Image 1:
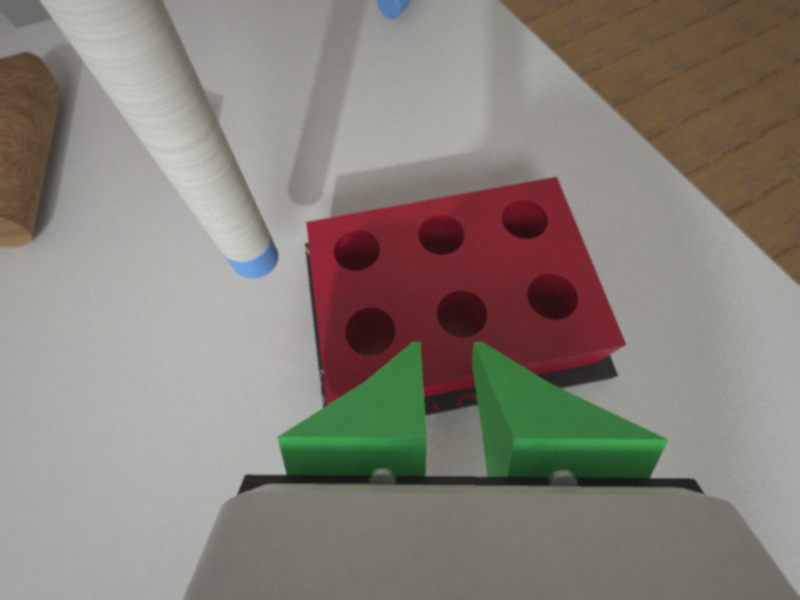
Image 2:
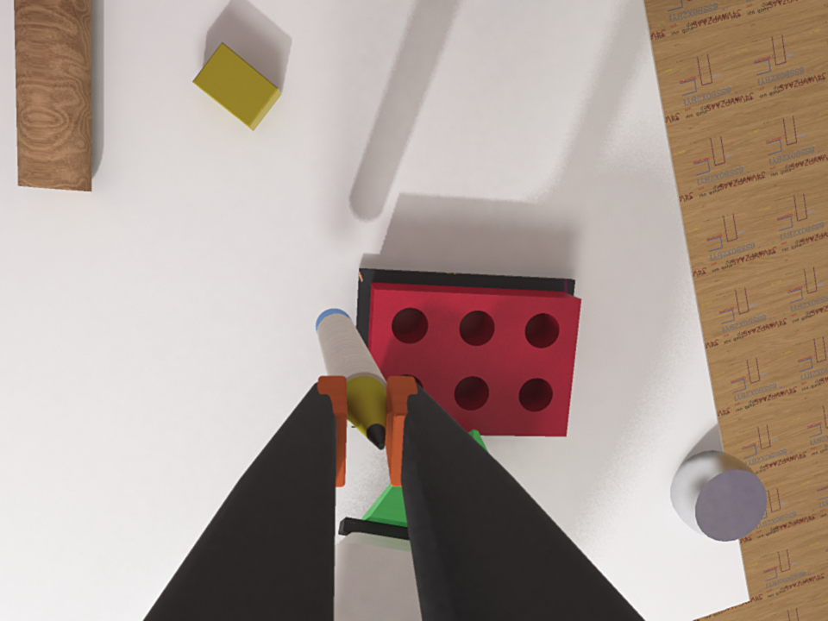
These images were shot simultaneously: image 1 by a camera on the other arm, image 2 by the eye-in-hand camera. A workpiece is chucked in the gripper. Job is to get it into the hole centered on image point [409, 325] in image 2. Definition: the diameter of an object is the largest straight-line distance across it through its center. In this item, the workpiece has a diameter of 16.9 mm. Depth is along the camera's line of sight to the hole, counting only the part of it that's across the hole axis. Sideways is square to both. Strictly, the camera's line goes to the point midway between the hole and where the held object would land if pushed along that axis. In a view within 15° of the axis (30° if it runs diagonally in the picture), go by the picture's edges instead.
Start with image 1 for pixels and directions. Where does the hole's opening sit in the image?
(356, 250)
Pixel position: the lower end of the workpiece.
(255, 259)
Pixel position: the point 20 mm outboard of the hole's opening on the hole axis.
(348, 221)
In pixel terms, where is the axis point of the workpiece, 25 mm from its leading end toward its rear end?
(233, 220)
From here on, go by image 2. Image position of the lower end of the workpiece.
(333, 325)
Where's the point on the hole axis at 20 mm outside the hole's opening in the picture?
(415, 334)
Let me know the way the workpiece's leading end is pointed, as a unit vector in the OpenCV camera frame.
[-0.21, -0.18, 0.96]
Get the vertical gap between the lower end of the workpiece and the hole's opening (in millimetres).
6.8 mm
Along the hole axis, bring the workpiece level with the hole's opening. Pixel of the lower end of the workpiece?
(333, 322)
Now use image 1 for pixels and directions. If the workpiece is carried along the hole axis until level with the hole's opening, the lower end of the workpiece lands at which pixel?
(262, 267)
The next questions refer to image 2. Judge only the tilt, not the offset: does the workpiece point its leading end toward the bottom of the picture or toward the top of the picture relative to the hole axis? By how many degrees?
up, 1 degree
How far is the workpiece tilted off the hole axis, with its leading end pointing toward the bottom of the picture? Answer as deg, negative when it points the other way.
-1
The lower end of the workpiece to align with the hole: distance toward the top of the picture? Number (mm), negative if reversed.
-2.3
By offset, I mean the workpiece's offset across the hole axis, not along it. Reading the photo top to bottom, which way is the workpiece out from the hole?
Toward the top
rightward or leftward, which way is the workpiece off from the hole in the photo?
leftward
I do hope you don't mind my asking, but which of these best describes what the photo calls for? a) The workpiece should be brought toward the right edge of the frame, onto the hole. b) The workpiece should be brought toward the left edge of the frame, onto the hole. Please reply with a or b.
a
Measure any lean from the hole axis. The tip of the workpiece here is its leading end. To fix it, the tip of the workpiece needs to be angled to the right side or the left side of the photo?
It needs to be angled to the right side.
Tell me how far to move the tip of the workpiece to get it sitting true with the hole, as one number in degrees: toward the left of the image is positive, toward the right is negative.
-5°
